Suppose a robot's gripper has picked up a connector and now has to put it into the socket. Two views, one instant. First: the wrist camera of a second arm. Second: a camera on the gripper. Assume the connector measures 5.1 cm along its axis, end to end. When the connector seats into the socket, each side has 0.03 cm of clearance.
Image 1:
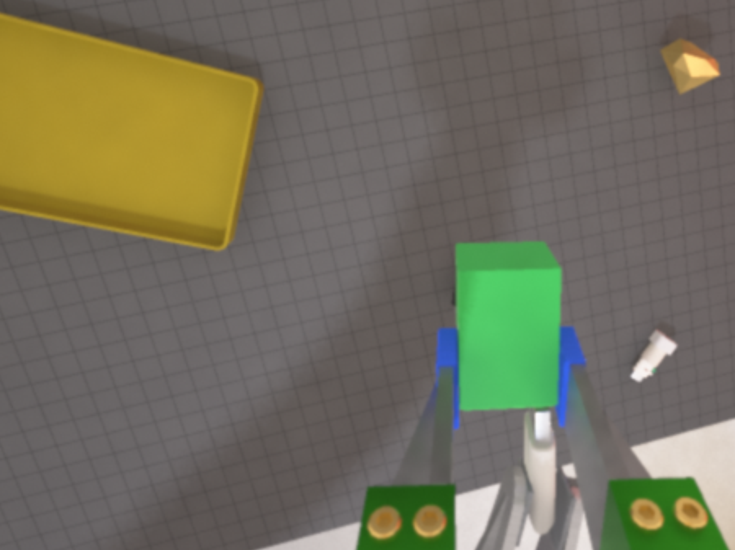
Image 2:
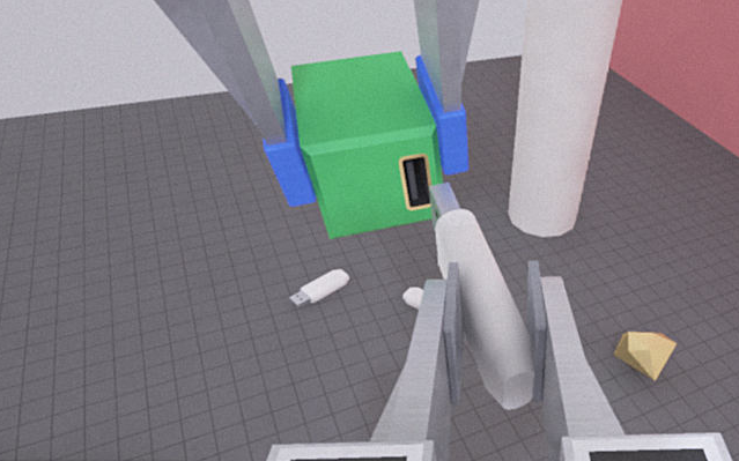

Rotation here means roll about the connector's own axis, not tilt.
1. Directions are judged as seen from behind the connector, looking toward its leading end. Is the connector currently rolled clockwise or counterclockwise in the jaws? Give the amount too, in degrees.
Clockwise, 2.2 degrees

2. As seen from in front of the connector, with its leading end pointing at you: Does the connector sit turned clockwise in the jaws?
No

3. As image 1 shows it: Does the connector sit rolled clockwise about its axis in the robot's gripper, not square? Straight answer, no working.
No

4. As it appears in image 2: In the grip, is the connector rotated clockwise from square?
Yes
